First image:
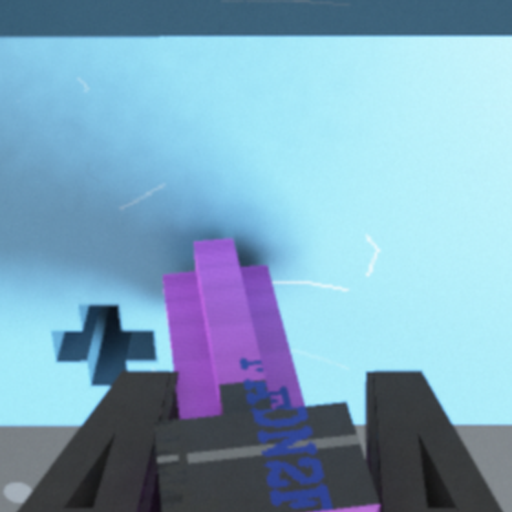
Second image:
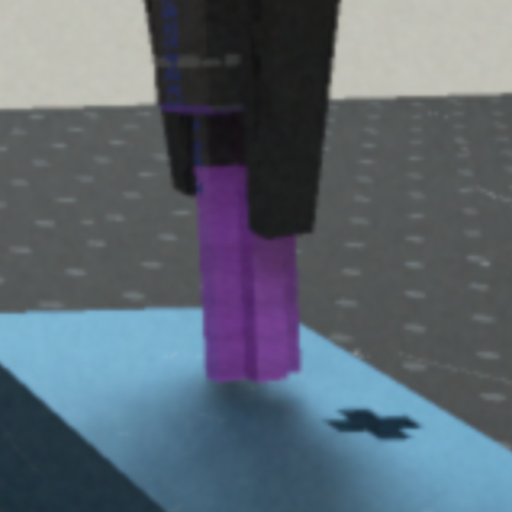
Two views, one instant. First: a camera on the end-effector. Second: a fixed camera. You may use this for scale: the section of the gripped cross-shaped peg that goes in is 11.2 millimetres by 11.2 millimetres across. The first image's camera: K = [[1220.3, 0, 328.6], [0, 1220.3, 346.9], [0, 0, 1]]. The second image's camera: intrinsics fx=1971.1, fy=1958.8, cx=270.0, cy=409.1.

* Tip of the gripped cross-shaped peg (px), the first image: (216, 286)
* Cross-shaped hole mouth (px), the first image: (103, 347)
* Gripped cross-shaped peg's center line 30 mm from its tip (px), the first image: (249, 459)
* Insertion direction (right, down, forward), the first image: [0.00, -0.61, 0.79]
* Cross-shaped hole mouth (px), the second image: (374, 423)
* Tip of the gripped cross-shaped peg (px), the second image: (253, 374)
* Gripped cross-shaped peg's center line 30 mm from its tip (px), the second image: (242, 132)
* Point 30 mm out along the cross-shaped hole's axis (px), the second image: (404, 181)
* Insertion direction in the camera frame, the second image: [-0.10, 0.95, 0.30]
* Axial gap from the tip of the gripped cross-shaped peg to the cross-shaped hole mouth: 2 mm
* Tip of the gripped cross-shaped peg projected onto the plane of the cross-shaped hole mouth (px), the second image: (251, 393)
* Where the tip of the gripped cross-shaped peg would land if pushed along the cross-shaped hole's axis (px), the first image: (217, 273)
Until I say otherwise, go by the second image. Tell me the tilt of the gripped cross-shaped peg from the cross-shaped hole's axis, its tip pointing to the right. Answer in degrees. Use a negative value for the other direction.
8
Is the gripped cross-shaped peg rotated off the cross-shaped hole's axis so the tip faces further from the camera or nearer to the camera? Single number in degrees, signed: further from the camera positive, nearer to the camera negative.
-7
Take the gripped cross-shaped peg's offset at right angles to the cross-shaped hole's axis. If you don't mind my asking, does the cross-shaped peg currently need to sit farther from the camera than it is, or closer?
closer
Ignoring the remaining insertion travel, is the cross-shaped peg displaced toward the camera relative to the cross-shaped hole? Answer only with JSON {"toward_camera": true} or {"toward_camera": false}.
{"toward_camera": false}
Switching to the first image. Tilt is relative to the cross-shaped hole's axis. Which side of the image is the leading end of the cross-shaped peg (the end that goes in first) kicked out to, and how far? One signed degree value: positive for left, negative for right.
9°
